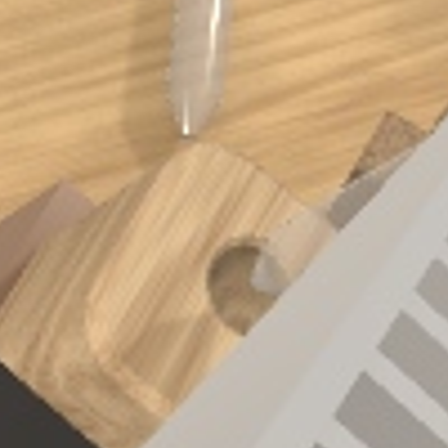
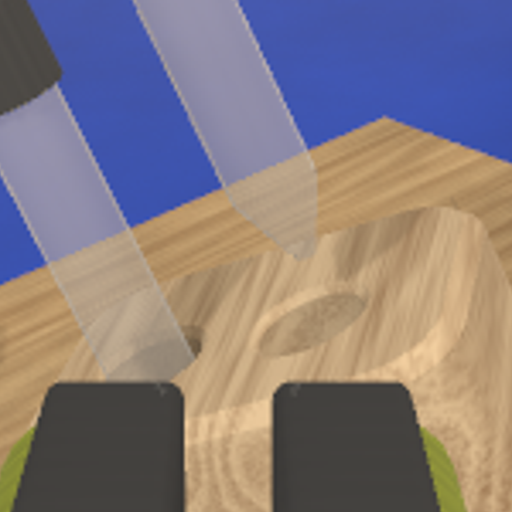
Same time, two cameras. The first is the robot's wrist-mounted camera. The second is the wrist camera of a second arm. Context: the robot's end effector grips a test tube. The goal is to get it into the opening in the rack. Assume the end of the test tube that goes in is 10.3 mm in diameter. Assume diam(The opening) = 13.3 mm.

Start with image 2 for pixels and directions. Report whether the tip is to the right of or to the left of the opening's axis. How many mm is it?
Right, 2.9 mm
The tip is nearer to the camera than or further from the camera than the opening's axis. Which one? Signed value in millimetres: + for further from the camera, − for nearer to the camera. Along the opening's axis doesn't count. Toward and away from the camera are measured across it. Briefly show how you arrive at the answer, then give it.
Image 2: tip at (306, 253), opening at (308, 317)
Image 1: tip at (260, 281), opening at (254, 289)
Let g be the gap along the axis, d the offset away from image 2's camera, and s the offset to the right in image 2
s ≈ 2.9 mm
In image 2 it looks 6.6 mm out along the axis: 0.91 g + 0.41 d = 6.6
In image 1 it looks -0.6 mm across the axis (down is positive): 0.79 d - 0.61 s = -0.6
Solving: g = 6.6 mm, d = 1.5 mm
So: 1.5
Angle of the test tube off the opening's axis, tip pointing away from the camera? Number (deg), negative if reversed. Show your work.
Tip at (306, 253)
30 mm back along its center line: (197, 27)
If it were straight, that would be at (197, 25)
The difference has a component of 1.5 px nearer to the camera
At about 2.11 px/mm, that's 1.5 / 2.11 = 0.7 mm
Its tail end leans asin(0.7 / 30) = 1° that way, so its tip points further from the camera
So: 1
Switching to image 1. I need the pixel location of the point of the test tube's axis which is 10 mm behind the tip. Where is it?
(299, 259)
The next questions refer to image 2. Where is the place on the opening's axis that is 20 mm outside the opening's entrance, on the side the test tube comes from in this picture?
(236, 169)
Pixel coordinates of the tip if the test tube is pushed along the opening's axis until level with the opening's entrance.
(328, 302)
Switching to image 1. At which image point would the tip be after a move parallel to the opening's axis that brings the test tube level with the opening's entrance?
(235, 293)
